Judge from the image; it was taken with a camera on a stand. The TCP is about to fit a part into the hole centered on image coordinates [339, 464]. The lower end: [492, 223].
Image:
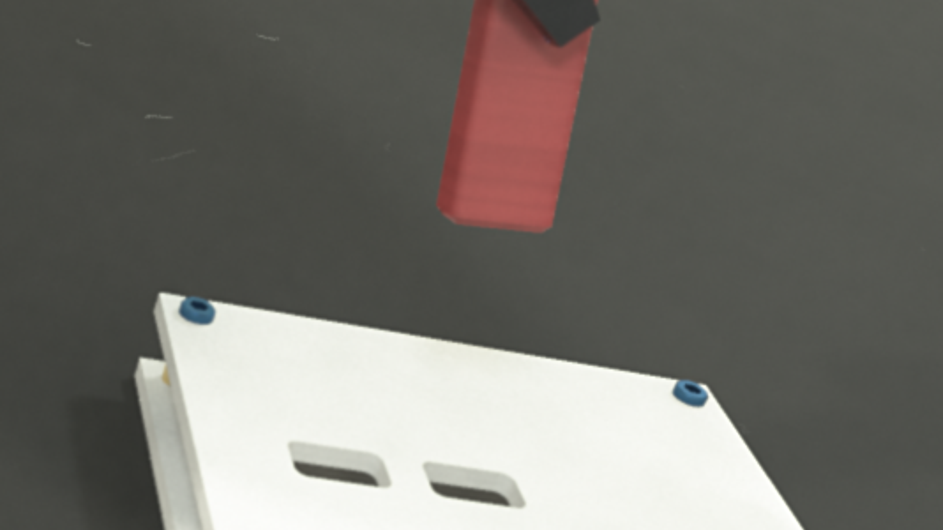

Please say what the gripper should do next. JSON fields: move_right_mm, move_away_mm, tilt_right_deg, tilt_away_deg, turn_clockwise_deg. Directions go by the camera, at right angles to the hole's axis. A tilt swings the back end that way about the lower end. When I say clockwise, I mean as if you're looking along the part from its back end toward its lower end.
{"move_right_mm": -7.9, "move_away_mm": -3.6, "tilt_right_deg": 10, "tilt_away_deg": -12, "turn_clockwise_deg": 0}

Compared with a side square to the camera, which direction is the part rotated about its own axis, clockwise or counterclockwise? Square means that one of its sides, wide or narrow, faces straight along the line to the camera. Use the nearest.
counterclockwise
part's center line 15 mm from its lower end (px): [513, 114]
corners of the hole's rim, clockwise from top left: [284, 438], [381, 453], [395, 490], [296, 475]
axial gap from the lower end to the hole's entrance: 42.3 mm
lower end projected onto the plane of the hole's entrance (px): [394, 472]
